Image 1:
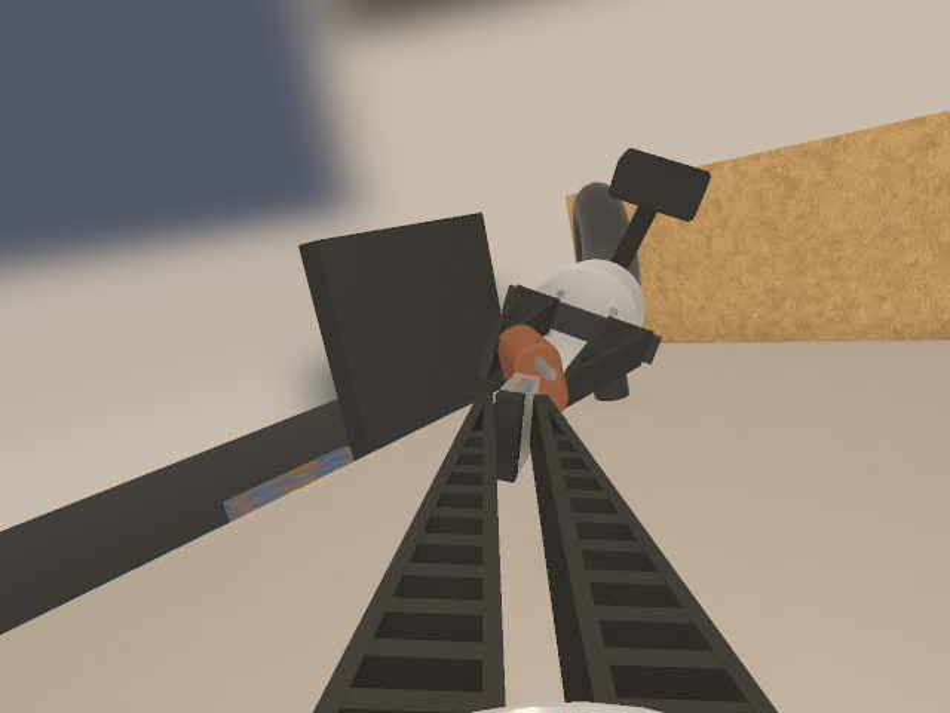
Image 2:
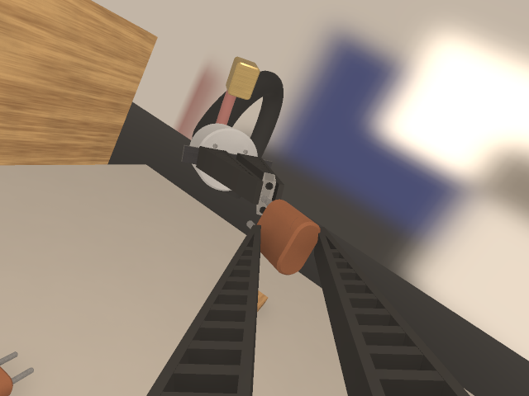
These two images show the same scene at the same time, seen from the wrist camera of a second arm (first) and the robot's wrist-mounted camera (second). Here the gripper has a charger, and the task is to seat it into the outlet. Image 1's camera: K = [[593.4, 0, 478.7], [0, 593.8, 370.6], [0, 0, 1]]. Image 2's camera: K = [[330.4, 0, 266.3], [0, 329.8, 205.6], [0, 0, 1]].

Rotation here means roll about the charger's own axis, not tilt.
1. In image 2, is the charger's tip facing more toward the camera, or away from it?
away

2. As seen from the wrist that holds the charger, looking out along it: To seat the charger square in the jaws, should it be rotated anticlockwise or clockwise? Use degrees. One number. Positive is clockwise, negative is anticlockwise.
-32

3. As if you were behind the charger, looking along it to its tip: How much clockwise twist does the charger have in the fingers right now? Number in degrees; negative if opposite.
32

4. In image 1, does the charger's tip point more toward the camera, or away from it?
toward
